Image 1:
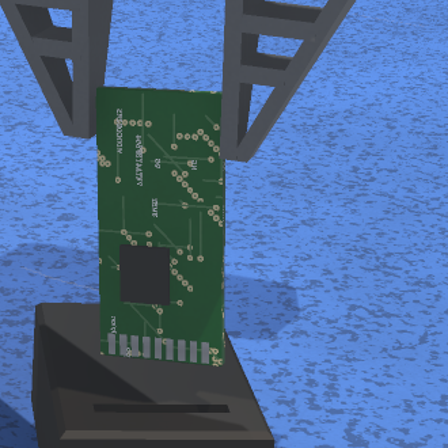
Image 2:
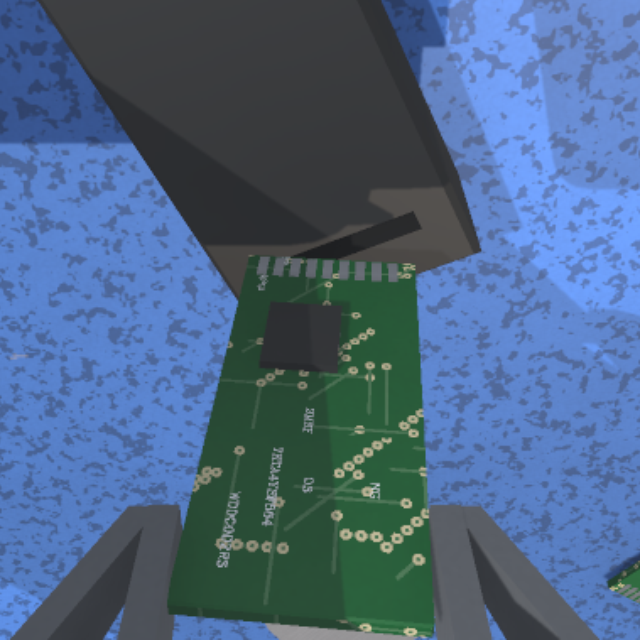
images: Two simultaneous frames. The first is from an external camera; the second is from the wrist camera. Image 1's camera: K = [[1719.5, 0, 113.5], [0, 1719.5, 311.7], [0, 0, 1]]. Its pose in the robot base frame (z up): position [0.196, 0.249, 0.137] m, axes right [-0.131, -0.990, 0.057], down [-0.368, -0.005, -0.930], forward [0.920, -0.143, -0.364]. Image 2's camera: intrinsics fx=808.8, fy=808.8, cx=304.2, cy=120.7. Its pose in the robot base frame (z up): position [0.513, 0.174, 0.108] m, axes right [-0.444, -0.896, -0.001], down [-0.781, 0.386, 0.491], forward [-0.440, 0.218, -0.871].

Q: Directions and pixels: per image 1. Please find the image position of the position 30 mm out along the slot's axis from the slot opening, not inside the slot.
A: (174, 235)
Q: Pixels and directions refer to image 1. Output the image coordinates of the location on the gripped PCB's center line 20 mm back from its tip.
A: (161, 242)
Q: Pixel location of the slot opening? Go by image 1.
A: (161, 408)
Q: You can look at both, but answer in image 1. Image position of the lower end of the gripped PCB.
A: (161, 359)
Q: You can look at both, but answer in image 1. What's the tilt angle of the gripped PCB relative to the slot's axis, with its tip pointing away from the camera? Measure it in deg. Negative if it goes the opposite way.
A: -3
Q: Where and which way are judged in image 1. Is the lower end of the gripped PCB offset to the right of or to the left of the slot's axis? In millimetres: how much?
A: 1 mm left
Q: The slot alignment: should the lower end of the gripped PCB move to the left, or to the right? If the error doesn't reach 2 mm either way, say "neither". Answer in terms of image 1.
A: neither
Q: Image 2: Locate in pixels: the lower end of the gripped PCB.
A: (331, 263)
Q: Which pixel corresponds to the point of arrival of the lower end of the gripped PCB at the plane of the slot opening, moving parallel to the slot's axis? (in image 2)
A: (330, 228)
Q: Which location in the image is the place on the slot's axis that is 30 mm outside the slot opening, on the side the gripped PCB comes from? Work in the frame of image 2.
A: (351, 430)
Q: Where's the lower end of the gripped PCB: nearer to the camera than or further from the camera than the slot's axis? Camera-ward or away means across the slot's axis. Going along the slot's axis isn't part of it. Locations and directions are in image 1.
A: further
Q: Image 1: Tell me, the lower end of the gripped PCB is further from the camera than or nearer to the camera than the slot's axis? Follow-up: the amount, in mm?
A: 4 mm further
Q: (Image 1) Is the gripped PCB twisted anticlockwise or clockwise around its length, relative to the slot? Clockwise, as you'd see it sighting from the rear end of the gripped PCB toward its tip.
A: clockwise
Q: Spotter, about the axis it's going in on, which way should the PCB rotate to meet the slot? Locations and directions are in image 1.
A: Counterclockwise
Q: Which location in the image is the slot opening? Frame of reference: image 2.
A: (340, 248)
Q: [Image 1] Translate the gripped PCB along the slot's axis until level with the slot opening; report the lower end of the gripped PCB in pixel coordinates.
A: (159, 399)
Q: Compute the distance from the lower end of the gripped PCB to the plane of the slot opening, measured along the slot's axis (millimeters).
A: 7
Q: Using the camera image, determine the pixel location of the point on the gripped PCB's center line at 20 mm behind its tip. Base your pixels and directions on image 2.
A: (320, 381)
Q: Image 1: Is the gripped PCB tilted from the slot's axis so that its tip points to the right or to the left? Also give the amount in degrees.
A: 4° right
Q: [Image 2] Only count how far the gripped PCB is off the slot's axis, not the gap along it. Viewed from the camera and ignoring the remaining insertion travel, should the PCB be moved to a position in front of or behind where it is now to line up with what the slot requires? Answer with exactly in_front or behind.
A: behind
